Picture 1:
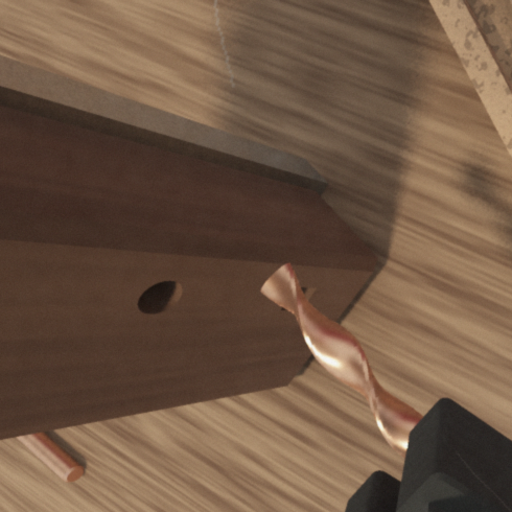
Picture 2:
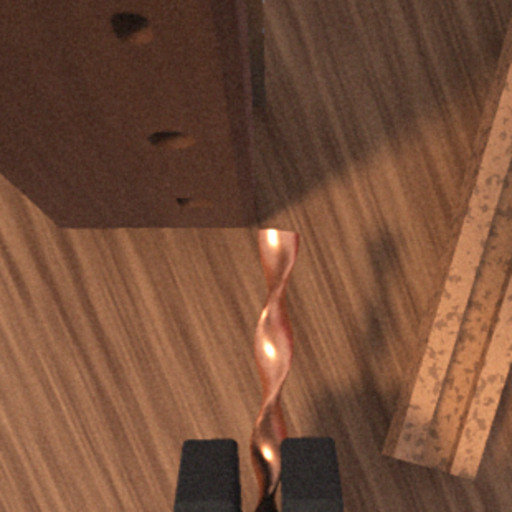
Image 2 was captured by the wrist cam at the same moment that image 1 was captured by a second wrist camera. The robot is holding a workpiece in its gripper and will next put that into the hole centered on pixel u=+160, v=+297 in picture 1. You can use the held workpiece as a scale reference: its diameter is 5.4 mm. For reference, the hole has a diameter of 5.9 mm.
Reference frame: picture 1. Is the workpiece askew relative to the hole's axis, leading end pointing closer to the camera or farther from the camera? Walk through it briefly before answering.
If it were straight, the workpiece would be seen about 60° from end-on
It's seen about 66° from end-on
Its tail end leans 66 - 60 = 6° farther from the camera, so its leading end points closer to the camera
=> Closer
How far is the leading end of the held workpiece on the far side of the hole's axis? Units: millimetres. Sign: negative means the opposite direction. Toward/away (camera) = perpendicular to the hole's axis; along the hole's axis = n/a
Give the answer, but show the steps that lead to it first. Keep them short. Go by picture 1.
Picture 1: leading end at (275, 277), hole at (160, 297)
Picture 2: leading end at (279, 232), hole at (172, 140)
Let g be the gap along the axis, d the offset away from picture 1's camera, and s the offset to the right in picture 1
s ≈ 12.4 mm
In picture 1 it looks 5.0 mm out along the axis: 0.82 g + 0.56 d - 0.05 s = 5.0
In picture 2 it looks 13.1 mm across the axis (right is positive): -0.48 d + 0.88 s = 13.1
Solving: g = 10.0 mm, d = -4.6 mm
=> -4.6
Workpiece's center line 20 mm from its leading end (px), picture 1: (379, 398)
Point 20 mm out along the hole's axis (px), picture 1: (254, 409)
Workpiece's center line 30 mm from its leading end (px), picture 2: (268, 463)
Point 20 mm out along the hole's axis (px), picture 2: (179, 310)
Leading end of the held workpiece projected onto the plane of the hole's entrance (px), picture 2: (277, 149)
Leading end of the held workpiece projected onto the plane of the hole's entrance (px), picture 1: (227, 223)
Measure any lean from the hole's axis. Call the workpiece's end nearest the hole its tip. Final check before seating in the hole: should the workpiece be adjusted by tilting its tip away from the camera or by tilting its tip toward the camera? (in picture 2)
It should be adjusted by tilting its tip 5° away from the camera.
